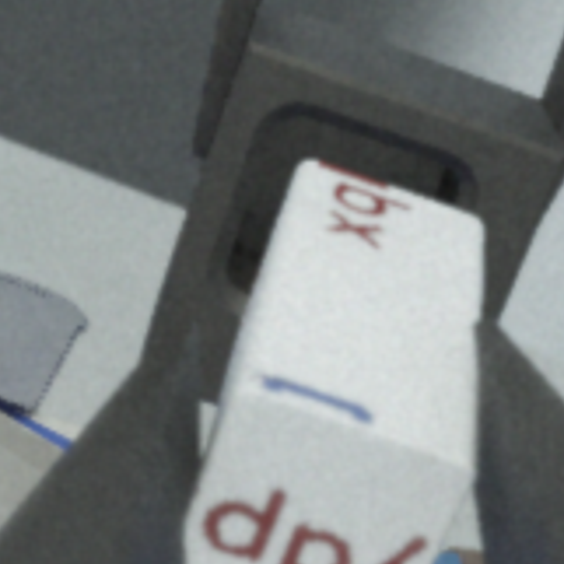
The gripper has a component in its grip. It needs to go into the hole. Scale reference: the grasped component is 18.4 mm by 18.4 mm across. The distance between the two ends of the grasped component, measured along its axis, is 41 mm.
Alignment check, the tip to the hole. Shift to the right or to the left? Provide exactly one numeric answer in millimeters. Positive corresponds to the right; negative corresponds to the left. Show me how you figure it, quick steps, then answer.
Tip at [363, 268], hole at [341, 235]
Gap along the axis ≈ 19.0 mm
Pushed straight in, it lands at [359, 210]
Its miss has a component of 18.8 px to the right
Scale that way ≈ 9.36 px/mm
Offset = 18.8 / 9.36 = 2.0 mm
Answer: -2.0
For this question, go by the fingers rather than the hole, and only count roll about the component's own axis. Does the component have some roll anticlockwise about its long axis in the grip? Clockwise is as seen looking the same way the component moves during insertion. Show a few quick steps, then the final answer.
Across its tip, its midline runs from [272, 236] to [452, 300]
Square in the fingers, that would run from [267, 264] to [459, 273]
So it's rolled about 19° clockwise
Answer: No
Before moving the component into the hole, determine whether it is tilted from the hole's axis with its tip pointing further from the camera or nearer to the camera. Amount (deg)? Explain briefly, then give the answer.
If it were straight, the component would be seen about 19° from end-on
It's seen about 28° from end-on
Its tail end leans 28 - 19 = 9° further from the camera, so its tip points nearer to the camera
Answer: 9° nearer
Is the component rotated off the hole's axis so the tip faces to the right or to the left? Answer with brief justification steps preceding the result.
Tip at [363, 268]
30 mm back along its center line: [333, 442]
If it were straight, that would be at [369, 395]
The difference has a component of 38.2 px to the left
At about 12.74 px/mm, that's 38.2 / 12.74 = 3.0 mm
Its tail end leans asin(3.0 / 30) = 6° that way, so its tip points to the right
Answer: Right
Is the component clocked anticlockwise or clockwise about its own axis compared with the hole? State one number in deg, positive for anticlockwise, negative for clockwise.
0
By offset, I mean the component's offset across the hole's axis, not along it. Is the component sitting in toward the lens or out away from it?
in
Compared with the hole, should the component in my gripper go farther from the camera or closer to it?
It should go farther from the camera.
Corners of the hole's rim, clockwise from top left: [281, 112], [468, 178], [399, 351], [217, 291]
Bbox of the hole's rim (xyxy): [217, 112, 468, 351]
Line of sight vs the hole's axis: 18°
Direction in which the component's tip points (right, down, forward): [0.10, -0.49, 0.86]
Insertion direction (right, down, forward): [0.01, -0.37, 0.93]
